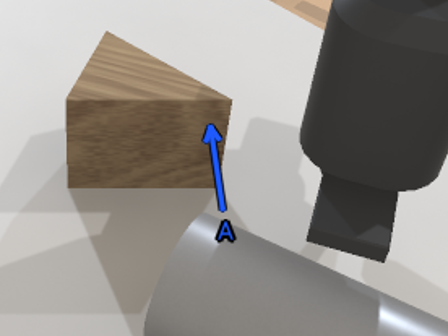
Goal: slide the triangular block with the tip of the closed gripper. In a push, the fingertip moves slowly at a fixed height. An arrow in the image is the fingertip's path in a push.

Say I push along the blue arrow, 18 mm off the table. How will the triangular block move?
It slides, and turns counterclockwise by about 45° (seen from above).
